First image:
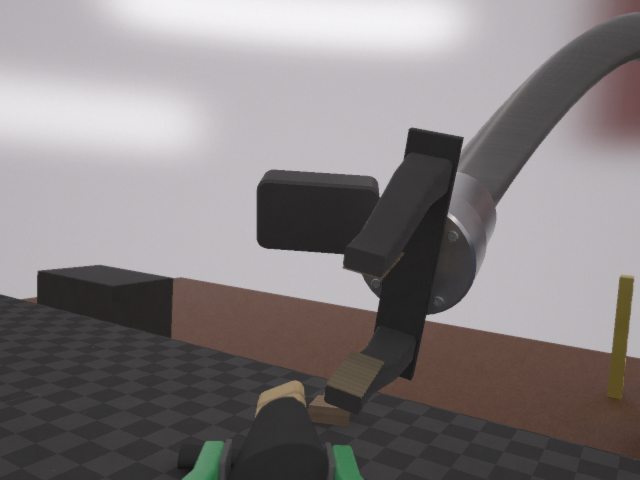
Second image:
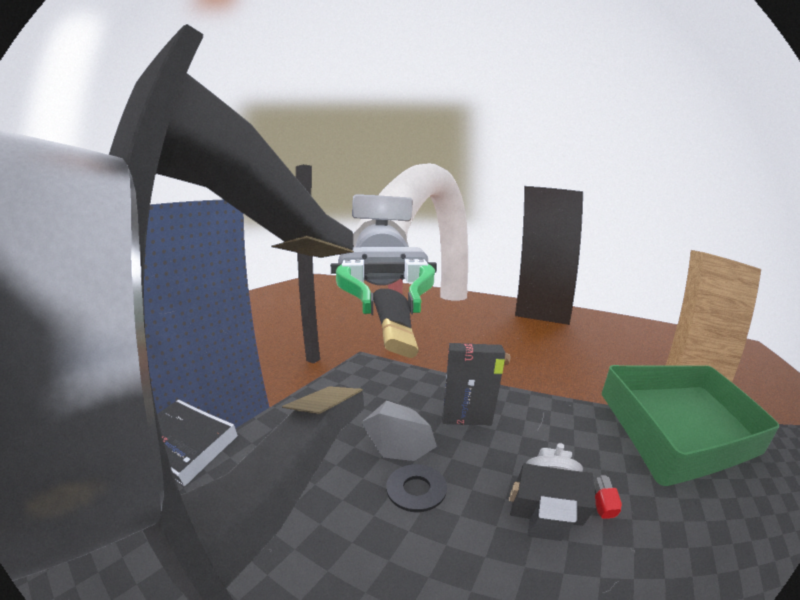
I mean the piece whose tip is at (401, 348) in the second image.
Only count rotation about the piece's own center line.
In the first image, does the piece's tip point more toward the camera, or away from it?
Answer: Away
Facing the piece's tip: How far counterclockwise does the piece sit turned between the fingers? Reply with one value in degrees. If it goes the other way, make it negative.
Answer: -24
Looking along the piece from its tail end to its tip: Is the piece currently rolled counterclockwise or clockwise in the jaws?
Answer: Counterclockwise
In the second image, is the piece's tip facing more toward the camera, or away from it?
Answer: Toward
